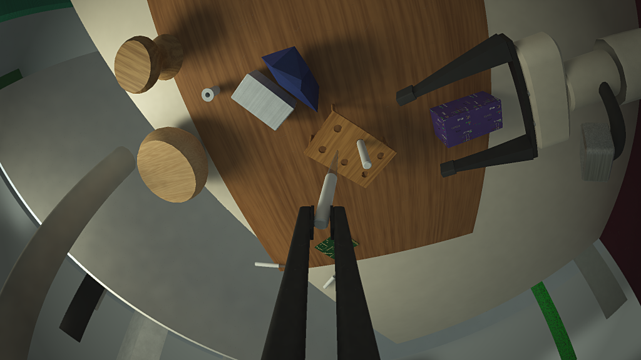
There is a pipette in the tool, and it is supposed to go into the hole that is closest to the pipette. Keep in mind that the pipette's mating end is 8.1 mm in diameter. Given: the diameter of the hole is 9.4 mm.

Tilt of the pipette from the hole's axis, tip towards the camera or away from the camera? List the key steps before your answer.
Tip at (337, 150)
50 mm back along its center line: (331, 179)
If it were straight, that would be at (340, 181)
The difference has a component of 2.8 px towards the camera
At about 1.11 px/mm, that's 2.8 / 1.11 = 2.5 mm
Its tail end leans asin(2.5 / 50) = 3° that way, so its tip points away from the camera
So: Away
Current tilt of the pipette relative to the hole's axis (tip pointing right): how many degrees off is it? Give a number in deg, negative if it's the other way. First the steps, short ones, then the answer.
Tip at (337, 150)
50 mm back along its center line: (331, 179)
If it were straight, that would be at (340, 181)
The difference has a component of 9.4 px left
At about 1.35 px/mm, that's 9.4 / 1.35 = 7.0 mm
Its tail end leans asin(7.0 / 50) = 8° that way, so its tip points right
So: 8
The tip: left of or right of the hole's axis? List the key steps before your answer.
Tip at (337, 150), hole at (337, 128)
Gap along the axis ≈ 50.9 mm
Pushed straight in, it lands at (335, 130)
Its miss has a component of 2.8 px left
Scale that way ≈ 0.9 px/mm
Offset = 2.8 / 0.9 = 3.1 mm
So: Left
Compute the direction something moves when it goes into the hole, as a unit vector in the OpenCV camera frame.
[0.00, -0.57, 0.82]
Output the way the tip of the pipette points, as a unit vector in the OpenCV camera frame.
[0.14, -0.54, 0.83]
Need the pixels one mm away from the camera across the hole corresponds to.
0.8
